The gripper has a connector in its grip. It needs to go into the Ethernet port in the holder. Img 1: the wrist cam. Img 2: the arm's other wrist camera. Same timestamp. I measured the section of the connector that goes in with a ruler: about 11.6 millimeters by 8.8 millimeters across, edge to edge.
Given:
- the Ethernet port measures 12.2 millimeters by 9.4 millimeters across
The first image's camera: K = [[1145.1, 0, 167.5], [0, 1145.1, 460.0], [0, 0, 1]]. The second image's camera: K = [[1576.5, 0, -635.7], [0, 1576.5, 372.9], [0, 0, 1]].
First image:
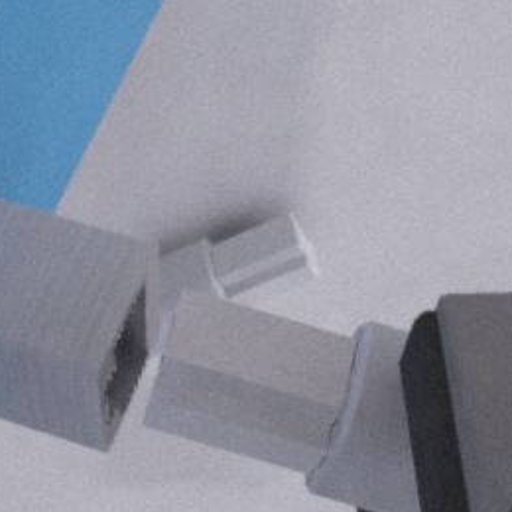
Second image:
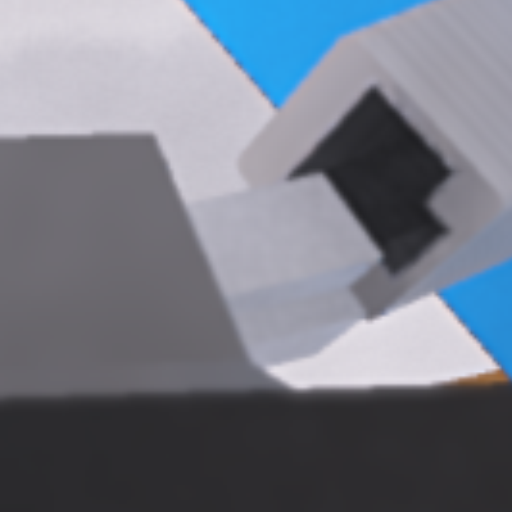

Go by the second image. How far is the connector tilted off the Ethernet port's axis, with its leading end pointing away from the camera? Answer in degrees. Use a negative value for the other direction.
7
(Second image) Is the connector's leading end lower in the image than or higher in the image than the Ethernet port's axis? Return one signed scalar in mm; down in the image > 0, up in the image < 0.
3.3
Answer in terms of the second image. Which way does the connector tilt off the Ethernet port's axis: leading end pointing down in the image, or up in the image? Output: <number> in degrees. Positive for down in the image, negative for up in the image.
8
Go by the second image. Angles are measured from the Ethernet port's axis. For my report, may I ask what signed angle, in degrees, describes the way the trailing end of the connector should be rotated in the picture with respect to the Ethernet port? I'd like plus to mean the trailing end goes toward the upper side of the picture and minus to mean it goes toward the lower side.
-8°
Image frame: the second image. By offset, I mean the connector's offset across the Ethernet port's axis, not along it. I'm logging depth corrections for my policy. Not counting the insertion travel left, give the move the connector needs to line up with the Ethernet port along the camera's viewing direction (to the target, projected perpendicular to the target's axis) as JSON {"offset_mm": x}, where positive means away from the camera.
{"offset_mm": -3.8}
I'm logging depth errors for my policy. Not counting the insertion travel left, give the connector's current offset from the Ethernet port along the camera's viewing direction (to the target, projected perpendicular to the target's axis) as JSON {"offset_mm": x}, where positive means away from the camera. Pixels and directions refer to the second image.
{"offset_mm": 3.8}
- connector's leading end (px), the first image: (161, 356)
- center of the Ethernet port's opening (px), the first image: (131, 352)
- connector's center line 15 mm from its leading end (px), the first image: (332, 407)
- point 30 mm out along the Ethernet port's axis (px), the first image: (463, 455)
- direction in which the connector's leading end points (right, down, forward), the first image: [-0.96, -0.28, -0.02]
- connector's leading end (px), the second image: (295, 265)
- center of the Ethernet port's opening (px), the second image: (357, 183)
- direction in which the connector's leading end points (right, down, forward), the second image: [0.94, -0.21, 0.27]
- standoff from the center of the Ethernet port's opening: 3.7 mm
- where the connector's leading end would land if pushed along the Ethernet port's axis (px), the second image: (340, 245)
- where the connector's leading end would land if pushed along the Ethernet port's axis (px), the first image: (120, 343)
